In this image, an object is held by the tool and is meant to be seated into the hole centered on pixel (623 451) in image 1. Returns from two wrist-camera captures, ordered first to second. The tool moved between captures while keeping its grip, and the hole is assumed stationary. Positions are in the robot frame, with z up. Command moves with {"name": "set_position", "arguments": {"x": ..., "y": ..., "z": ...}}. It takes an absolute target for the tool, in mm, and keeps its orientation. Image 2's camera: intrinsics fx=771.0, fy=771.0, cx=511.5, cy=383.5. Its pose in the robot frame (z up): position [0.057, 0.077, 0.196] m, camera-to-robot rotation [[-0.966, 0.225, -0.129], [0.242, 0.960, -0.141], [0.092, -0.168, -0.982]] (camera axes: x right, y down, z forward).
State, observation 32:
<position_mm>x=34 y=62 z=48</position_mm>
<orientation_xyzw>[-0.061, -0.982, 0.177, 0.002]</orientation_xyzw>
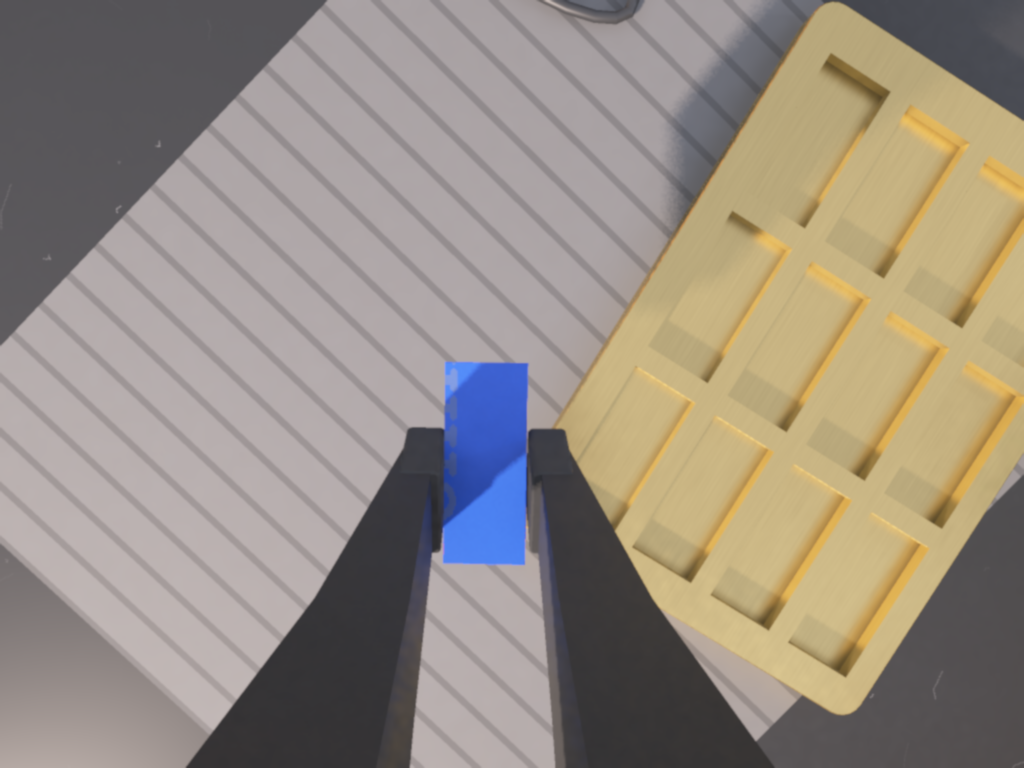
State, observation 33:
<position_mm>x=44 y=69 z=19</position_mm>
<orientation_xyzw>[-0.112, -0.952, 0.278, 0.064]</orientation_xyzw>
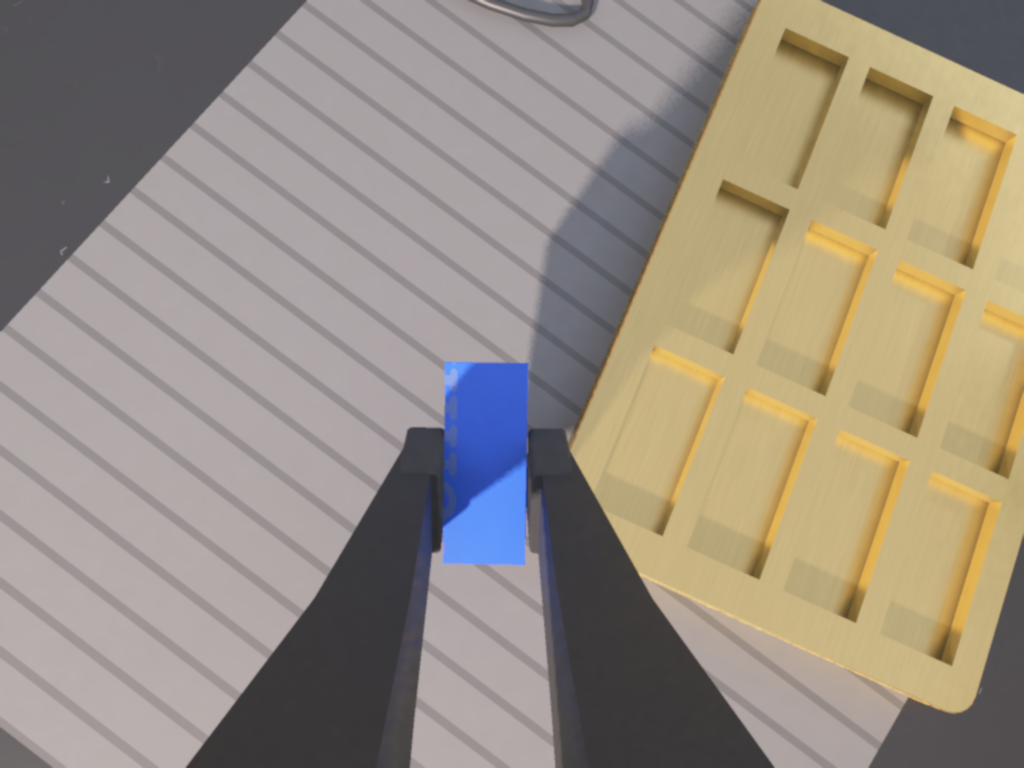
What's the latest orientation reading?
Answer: [-0.112, -0.952, 0.278, 0.064]
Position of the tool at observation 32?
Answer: x=34 y=62 z=48
